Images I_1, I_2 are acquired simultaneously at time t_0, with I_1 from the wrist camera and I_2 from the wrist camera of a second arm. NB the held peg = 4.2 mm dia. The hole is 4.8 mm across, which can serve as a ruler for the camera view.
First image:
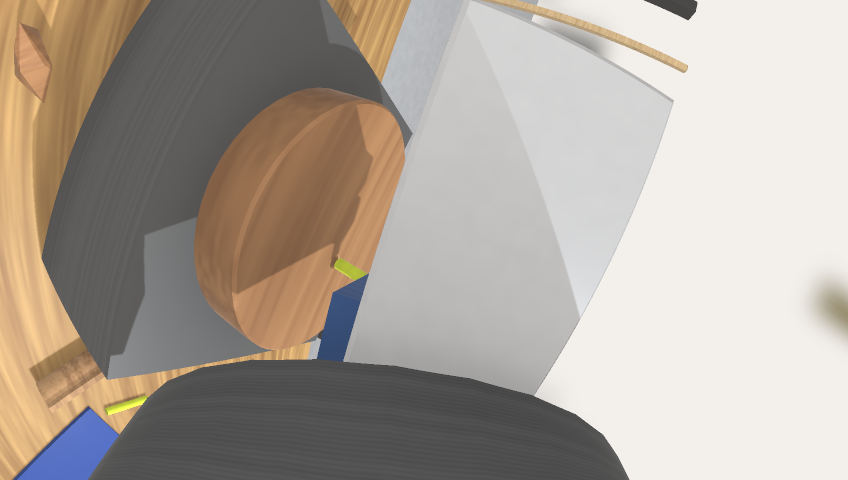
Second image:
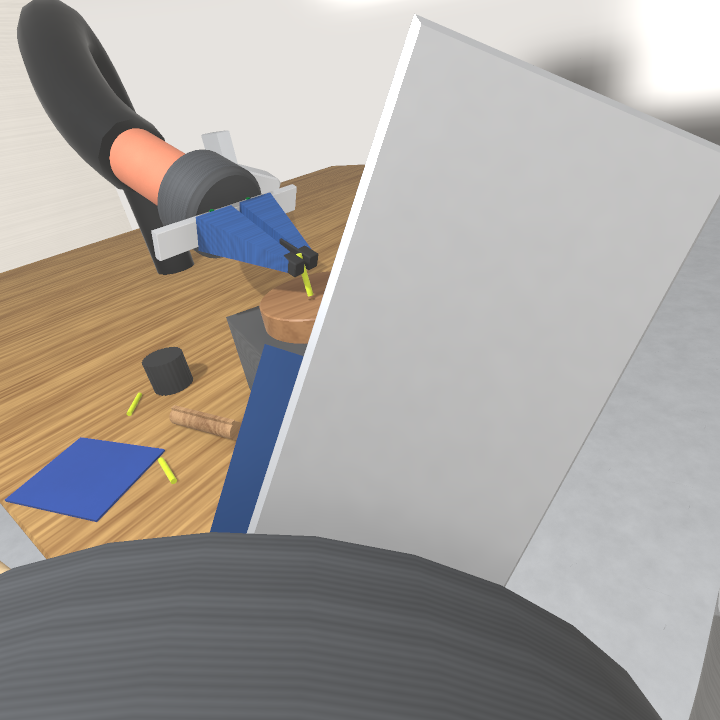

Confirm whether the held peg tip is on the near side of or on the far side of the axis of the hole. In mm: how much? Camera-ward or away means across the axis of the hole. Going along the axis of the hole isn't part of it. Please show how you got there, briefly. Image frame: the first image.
The first image: tip at (338, 263), hole at (335, 261)
The second image: tip at (310, 295), hole at (312, 298)
Let g be the gap along the axis, d the offset away from the first image's camera, and s the offset downward in the first image
s ≈ 0.1 mm
In the first image it looks 1.5 mm out along the axis: 0.9 g + 0.44 d = 1.5
In the second image it looks 2.8 mm out along the axis: 0.93 g - 0.36 d - 0.08 s = 2.8
Solving: g = 2.4 mm, d = -1.5 mm
=> near side, 1.5 mm
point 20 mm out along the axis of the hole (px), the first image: (382, 286)
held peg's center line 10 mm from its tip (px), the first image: (359, 276)
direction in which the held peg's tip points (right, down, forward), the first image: [-0.83, -0.39, 0.40]
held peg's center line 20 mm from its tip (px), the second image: (302, 268)
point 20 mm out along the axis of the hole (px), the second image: (306, 272)
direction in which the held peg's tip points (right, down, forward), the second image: [0.23, 0.89, 0.39]
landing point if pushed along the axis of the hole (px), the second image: (311, 298)
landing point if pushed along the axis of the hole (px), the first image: (333, 260)
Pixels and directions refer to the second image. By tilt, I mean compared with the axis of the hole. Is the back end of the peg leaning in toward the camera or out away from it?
away
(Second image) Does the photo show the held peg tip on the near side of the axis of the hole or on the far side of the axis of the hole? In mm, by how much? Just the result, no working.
far side, 1.5 mm
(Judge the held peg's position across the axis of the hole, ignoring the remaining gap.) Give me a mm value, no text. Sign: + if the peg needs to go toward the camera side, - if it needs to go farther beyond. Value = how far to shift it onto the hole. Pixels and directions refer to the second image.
1.5
